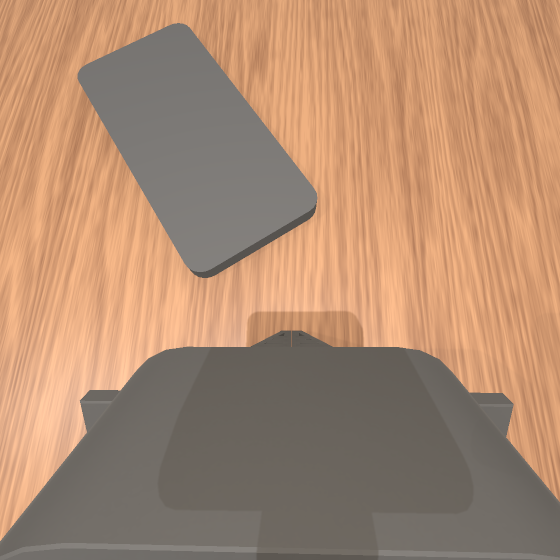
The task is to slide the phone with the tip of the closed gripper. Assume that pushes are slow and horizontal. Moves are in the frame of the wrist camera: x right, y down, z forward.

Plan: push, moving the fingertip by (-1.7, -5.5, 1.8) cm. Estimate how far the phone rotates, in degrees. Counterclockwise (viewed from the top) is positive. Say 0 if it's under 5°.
0

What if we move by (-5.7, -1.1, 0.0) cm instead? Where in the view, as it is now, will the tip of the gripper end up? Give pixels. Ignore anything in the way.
(163, 312)

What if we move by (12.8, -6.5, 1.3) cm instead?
(554, 198)

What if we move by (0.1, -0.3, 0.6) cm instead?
(293, 328)

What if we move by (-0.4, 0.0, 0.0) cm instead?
(281, 337)

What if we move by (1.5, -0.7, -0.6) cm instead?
(326, 323)

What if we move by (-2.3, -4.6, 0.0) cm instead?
(239, 234)
